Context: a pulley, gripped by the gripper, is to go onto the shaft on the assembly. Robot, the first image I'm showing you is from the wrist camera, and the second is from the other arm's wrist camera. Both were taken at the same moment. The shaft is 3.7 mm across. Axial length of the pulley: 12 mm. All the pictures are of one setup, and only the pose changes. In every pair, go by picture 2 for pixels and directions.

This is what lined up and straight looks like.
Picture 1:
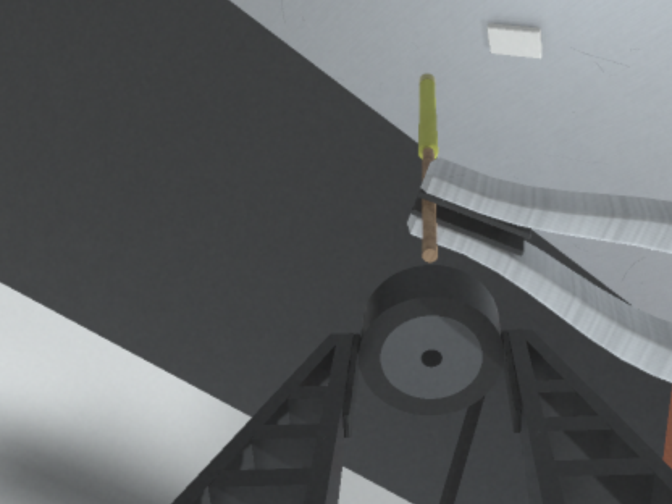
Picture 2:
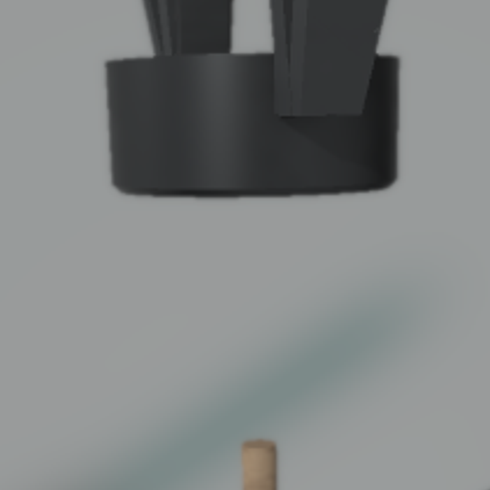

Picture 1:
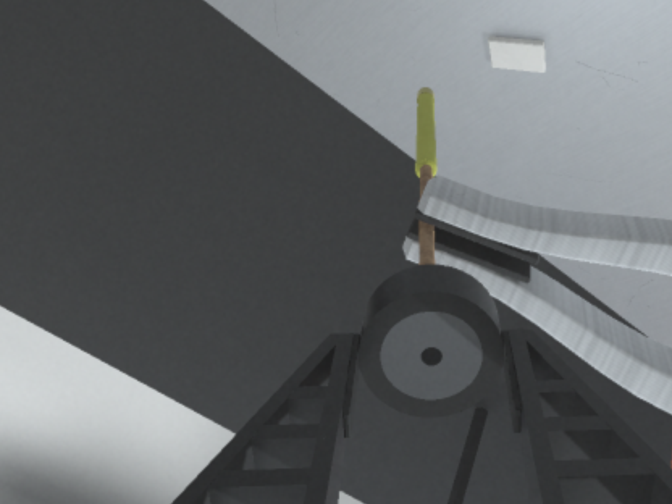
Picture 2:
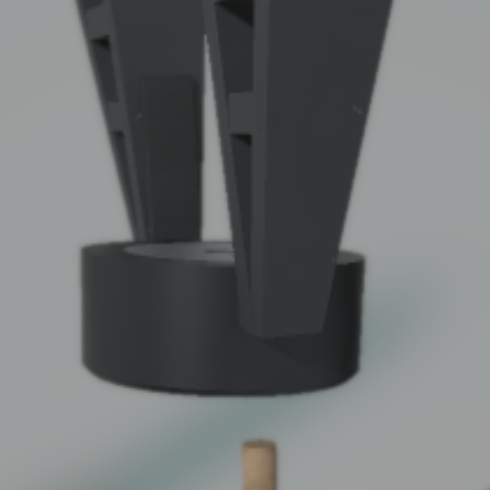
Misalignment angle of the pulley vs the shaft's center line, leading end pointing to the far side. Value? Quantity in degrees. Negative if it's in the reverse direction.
-1
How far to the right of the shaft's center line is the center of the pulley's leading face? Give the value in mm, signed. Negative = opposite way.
-3.8
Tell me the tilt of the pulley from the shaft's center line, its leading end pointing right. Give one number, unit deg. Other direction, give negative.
-3
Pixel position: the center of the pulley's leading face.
[221, 370]

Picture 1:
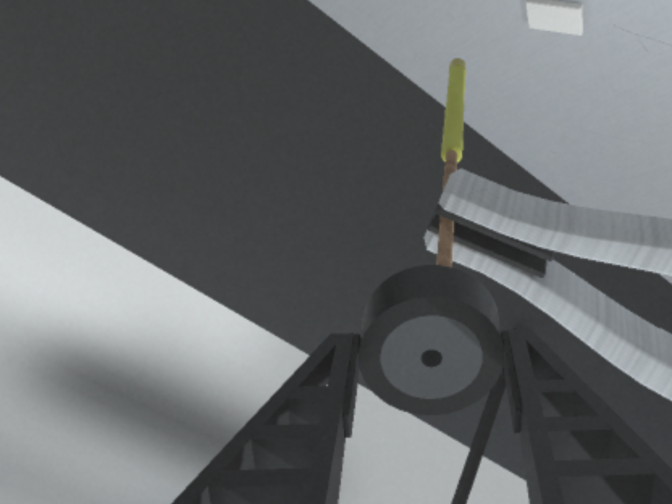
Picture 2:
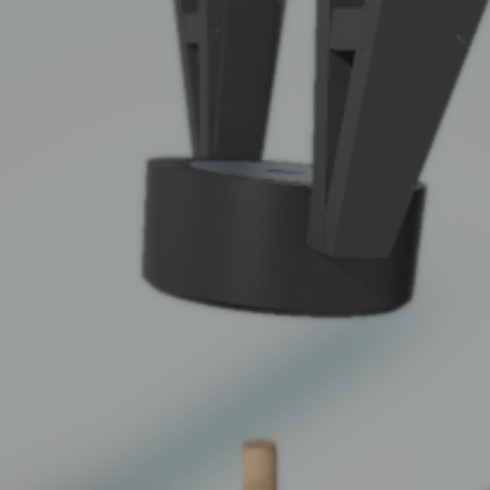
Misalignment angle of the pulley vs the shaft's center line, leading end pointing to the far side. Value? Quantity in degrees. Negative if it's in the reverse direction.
2
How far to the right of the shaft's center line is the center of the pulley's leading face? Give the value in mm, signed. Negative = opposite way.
2.1
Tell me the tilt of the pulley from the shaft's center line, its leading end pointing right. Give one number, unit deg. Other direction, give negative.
-6
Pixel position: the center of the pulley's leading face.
[276, 290]

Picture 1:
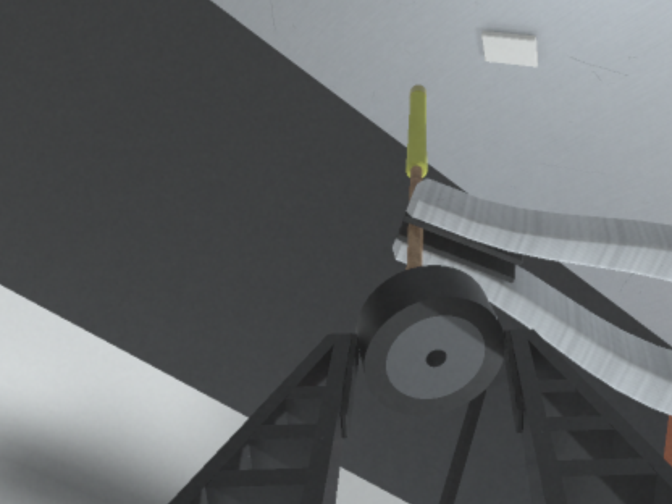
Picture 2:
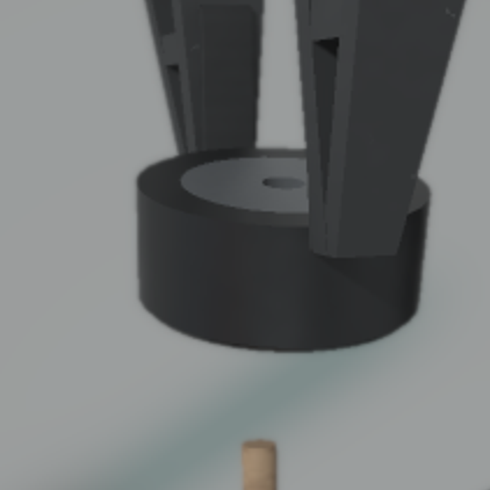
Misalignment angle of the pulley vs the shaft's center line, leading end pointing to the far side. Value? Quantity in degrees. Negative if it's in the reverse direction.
12
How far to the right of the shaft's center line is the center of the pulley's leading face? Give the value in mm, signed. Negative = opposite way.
2.2
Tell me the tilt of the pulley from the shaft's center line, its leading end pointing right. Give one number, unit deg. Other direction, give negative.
-3
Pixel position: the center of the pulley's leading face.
[278, 301]

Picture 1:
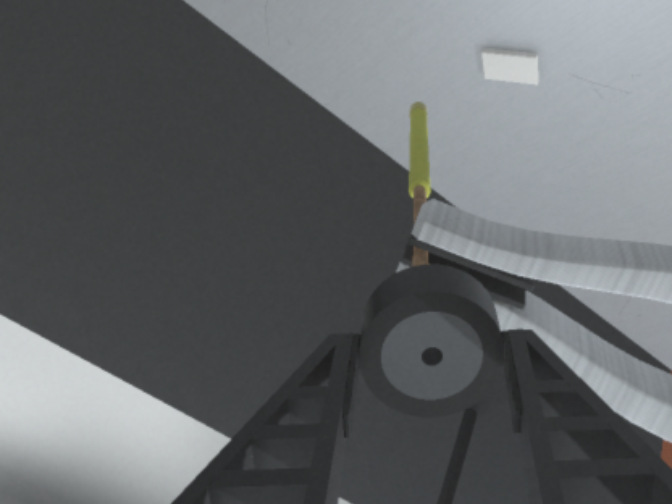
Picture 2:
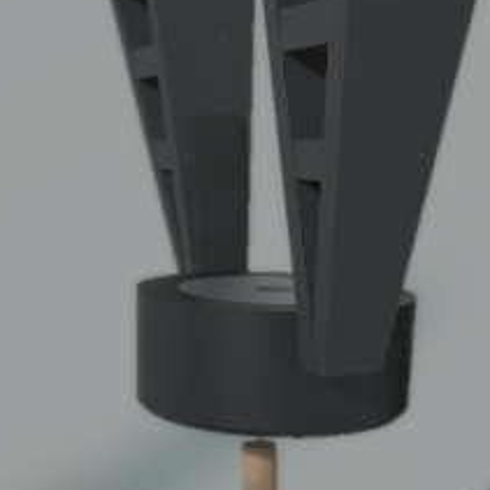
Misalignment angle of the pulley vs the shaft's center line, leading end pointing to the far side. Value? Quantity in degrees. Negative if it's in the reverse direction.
0
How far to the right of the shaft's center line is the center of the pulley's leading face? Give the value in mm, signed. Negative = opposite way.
1.4
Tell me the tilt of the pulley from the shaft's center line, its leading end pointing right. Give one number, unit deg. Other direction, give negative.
-3
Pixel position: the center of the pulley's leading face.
[271, 405]

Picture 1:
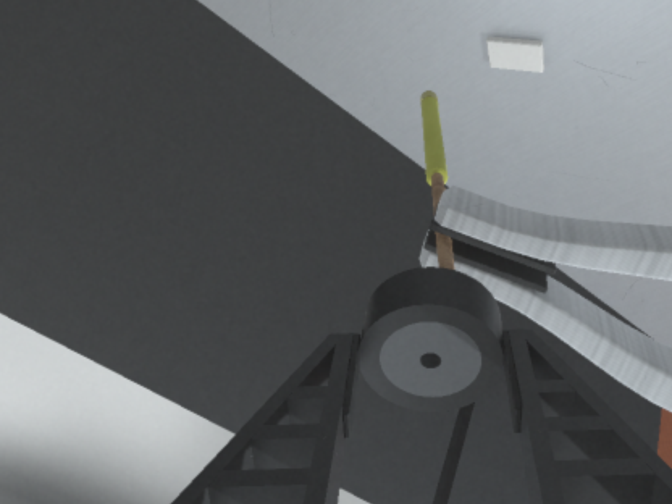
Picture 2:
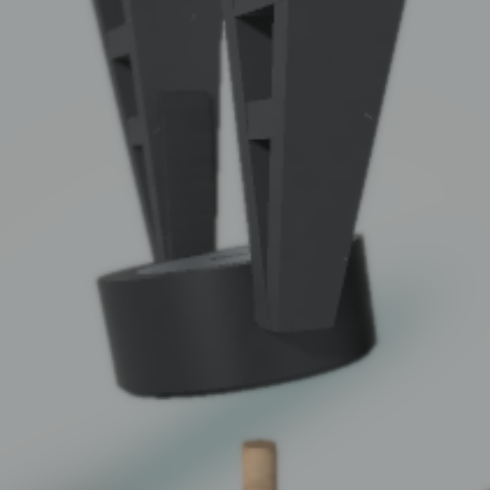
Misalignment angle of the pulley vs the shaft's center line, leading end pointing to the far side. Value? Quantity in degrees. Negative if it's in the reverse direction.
-2
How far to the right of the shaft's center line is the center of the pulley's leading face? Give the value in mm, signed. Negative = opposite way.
-1.0
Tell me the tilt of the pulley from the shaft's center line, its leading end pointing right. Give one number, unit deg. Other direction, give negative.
8
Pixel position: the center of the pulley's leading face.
[248, 368]
